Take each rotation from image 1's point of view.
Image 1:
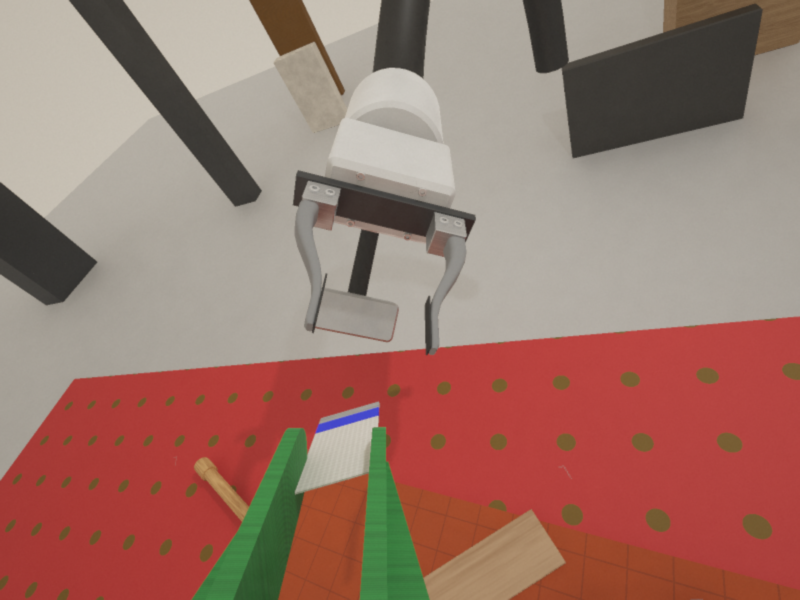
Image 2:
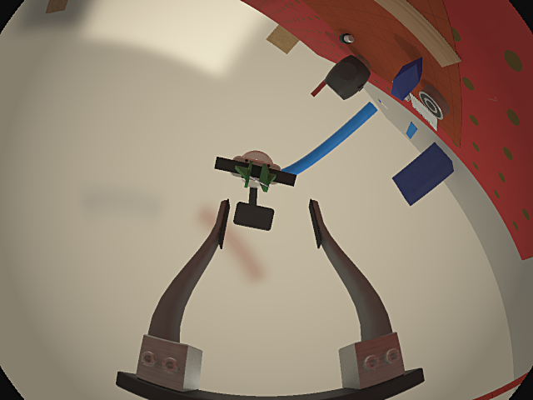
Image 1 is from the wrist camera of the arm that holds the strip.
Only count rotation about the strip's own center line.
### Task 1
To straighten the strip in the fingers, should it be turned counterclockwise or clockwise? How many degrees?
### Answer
16 deg clockwise
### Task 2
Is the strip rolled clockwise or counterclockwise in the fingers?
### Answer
counterclockwise
